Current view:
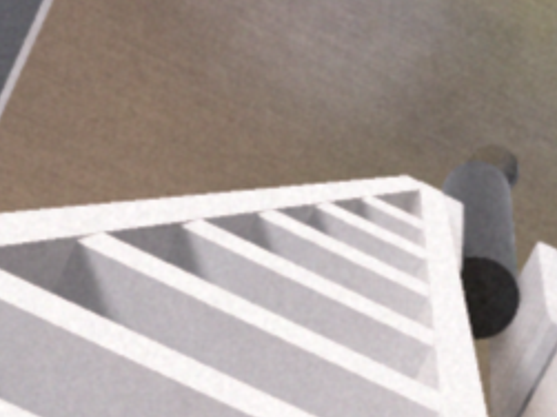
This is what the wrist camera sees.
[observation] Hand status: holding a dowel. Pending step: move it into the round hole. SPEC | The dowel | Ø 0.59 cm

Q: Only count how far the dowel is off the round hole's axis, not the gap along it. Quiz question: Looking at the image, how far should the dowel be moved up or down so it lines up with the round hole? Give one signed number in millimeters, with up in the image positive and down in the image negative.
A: -6.1 mm
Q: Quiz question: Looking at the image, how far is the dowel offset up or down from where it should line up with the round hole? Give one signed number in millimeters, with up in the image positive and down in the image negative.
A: +6.1 mm
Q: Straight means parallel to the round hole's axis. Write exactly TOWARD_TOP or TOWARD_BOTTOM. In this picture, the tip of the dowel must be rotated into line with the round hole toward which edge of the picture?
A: TOWARD_BOTTOM
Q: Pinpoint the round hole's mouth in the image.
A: (492, 171)
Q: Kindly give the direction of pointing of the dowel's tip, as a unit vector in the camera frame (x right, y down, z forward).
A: [0.00, -0.24, 0.97]
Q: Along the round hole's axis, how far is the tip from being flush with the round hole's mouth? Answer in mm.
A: Unclear from nearly end-on: about 38 to 56 mm. A look from the side would help.
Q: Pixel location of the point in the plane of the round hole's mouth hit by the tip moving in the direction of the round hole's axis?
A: (456, 118)
